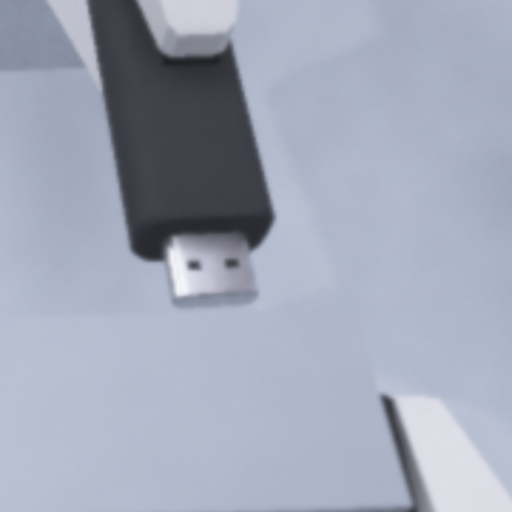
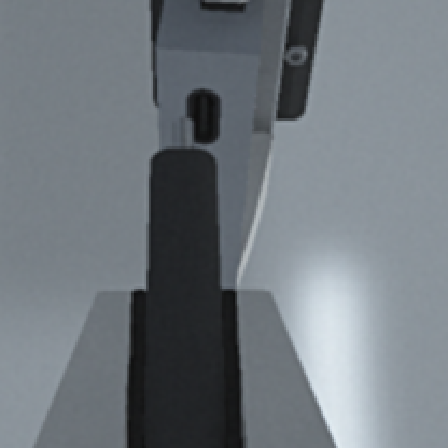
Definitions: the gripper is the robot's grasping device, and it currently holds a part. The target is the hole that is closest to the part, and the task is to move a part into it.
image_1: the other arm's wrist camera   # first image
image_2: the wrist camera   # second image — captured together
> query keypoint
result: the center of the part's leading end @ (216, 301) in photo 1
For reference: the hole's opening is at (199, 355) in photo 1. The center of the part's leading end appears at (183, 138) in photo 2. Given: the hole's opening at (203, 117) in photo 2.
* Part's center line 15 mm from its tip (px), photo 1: (188, 171)
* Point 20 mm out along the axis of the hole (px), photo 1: (165, 186)
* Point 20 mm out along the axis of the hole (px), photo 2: (188, 233)
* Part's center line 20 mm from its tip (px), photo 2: (183, 269)
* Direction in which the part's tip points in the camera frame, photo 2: [-0.01, -0.86, 0.51]
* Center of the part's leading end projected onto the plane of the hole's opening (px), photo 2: (188, 99)
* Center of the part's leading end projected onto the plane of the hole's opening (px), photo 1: (230, 366)
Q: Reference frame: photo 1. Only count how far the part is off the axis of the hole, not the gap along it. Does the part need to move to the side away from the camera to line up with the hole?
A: No
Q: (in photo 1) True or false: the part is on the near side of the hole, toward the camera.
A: False
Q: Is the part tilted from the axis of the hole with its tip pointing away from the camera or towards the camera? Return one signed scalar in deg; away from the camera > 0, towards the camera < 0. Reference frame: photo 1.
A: 6
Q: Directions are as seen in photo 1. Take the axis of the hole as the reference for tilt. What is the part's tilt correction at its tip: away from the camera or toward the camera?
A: The tip needs 6° toward the camera.
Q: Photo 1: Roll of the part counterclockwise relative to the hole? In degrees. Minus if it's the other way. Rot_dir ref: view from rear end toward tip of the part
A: 0
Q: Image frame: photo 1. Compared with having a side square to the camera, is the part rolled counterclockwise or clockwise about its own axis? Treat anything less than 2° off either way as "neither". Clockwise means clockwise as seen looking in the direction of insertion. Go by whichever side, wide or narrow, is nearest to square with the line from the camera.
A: Counterclockwise
